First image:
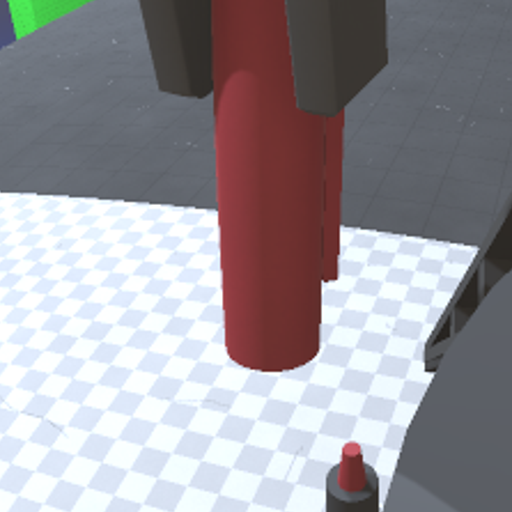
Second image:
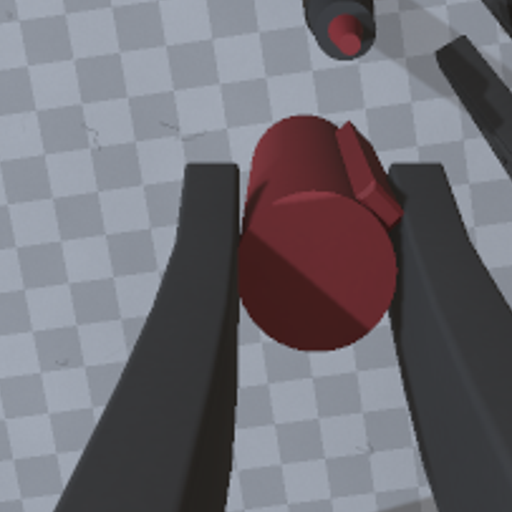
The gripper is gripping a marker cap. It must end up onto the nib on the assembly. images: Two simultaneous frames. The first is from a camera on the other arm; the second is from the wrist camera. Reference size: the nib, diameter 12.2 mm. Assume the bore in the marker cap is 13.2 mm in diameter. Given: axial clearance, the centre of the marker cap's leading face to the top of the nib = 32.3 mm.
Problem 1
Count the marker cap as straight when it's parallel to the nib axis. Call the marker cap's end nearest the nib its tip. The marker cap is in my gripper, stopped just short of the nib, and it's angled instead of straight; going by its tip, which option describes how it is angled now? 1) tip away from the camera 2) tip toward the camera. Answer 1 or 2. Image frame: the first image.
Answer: 2
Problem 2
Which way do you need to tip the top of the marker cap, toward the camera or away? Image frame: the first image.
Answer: toward
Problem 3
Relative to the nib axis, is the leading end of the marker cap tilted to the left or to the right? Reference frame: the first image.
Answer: Left
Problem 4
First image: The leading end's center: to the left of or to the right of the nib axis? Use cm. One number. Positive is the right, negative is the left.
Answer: -1.3
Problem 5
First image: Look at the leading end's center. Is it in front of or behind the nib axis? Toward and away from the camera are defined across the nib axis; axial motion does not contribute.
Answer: In front
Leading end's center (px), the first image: [273, 346]
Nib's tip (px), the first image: [351, 448]
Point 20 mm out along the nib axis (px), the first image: [350, 376]
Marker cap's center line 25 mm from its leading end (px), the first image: [270, 199]
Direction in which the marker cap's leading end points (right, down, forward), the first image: [-0.03, 0.80, 0.60]
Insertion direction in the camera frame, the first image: [0.04, 0.70, 0.72]
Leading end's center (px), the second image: [304, 167]
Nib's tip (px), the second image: [349, 44]
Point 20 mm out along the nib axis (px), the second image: [359, 75]
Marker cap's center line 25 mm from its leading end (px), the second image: [308, 202]
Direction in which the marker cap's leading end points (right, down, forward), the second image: [0.03, 0.00, 1.00]
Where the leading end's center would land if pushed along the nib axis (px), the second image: [297, 103]
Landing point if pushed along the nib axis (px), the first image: [288, 471]
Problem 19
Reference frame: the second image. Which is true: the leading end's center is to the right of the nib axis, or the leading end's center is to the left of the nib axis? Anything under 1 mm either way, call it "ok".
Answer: Left
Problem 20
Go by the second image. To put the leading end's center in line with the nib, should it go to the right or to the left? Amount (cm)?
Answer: 1.1 cm right
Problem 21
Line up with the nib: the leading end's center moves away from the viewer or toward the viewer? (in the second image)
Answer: Toward
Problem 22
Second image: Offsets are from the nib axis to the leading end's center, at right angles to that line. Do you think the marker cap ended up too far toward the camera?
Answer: No
